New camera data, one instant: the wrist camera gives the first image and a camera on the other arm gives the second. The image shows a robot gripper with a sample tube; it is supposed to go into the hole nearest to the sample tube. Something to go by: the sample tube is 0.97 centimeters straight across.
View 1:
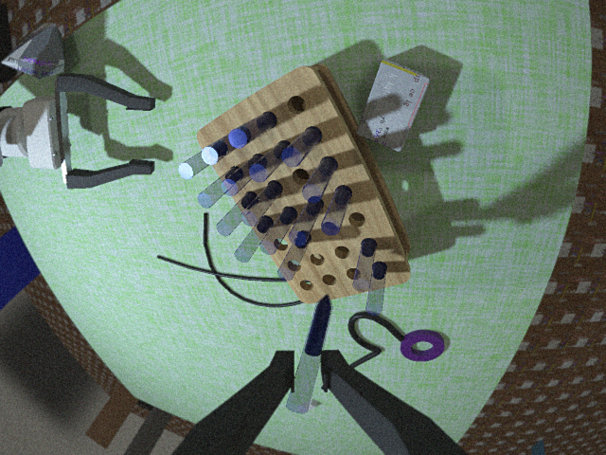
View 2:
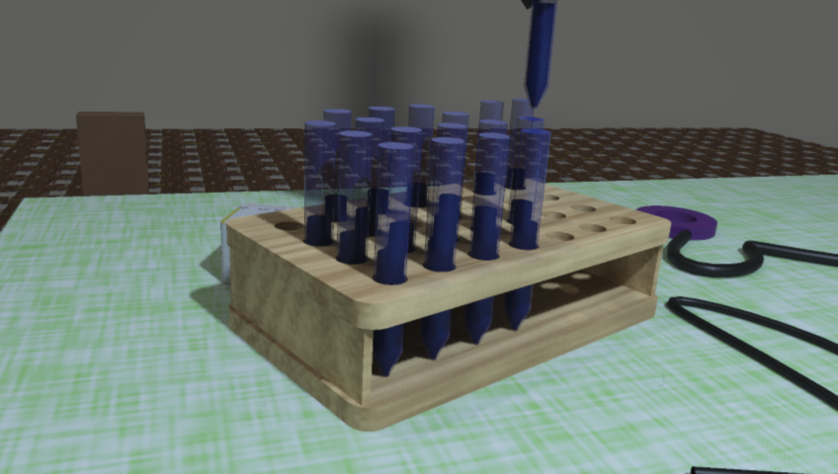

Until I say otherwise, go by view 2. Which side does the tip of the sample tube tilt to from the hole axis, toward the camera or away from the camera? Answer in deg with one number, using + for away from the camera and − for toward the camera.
-3
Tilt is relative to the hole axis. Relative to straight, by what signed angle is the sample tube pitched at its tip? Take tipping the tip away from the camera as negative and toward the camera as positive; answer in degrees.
+3°
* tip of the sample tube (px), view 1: (327, 295)
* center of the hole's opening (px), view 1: (342, 252)
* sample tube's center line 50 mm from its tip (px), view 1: (308, 368)
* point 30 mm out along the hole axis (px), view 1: (333, 281)
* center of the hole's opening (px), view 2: (517, 203)
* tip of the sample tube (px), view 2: (533, 109)
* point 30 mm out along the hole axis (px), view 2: (524, 131)
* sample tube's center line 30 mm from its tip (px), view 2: (541, 30)
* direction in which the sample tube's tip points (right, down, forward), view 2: [-0.06, 0.96, 0.27]
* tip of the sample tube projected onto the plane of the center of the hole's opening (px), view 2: (523, 204)
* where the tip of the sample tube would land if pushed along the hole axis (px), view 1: (339, 254)
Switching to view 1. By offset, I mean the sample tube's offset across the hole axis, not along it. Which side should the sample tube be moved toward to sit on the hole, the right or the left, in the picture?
right
